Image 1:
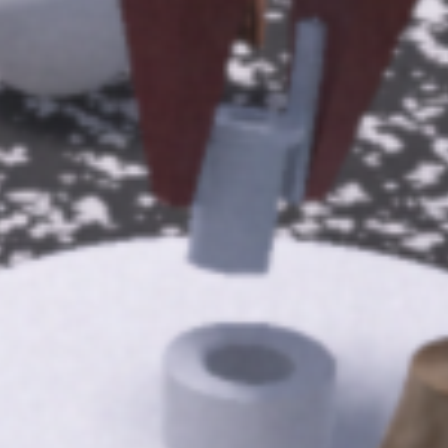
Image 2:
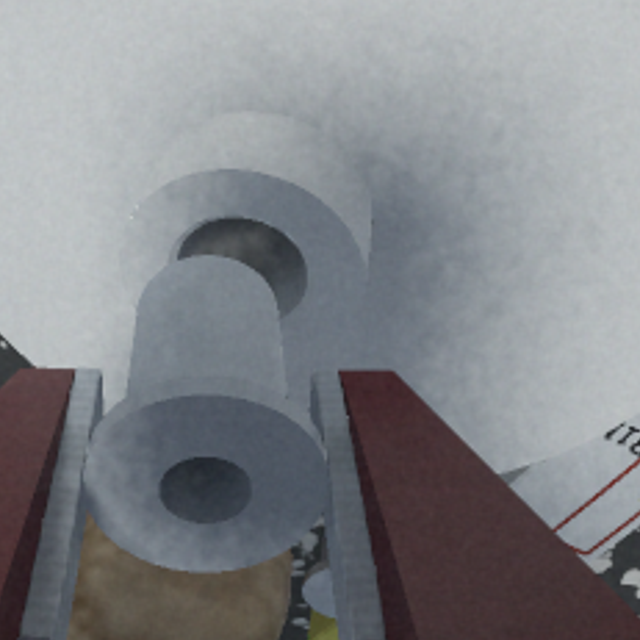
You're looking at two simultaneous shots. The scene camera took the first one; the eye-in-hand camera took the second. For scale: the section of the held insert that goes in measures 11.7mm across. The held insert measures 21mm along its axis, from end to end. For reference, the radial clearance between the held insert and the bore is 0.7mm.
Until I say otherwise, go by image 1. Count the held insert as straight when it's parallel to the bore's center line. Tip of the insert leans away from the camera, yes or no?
No

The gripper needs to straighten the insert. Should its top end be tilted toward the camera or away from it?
toward

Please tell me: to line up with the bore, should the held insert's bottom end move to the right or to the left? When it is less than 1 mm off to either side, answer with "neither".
Right

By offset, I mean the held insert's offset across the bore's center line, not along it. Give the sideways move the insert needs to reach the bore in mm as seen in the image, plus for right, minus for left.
+3.7 mm

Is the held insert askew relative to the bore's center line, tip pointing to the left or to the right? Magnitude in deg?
4.6° left

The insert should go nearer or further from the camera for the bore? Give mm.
Nearer, 3.8 mm.

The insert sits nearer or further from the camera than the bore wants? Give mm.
Further, 3.8 mm.
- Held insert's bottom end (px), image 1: [227, 265]
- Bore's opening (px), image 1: [249, 360]
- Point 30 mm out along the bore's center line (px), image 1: [259, 165]
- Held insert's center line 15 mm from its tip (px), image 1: [242, 161]
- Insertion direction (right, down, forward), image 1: [-0.02, 0.93, 0.36]
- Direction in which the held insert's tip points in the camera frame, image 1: [-0.12, 0.98, 0.16]
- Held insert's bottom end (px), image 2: [207, 316]
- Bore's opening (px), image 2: [240, 278]
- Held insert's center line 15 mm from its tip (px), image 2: [206, 431]
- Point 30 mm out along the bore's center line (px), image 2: [168, 517]
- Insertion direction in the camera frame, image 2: [0.24, -0.47, 0.85]
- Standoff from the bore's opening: 12.7 mm
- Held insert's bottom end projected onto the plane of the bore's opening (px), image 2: [234, 232]
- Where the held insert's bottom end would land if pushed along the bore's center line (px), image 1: [223, 346]

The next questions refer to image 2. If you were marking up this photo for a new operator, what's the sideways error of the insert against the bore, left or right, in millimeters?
Left, 1.8 mm

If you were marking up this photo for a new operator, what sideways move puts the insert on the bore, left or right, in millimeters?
Right, 1.8 mm
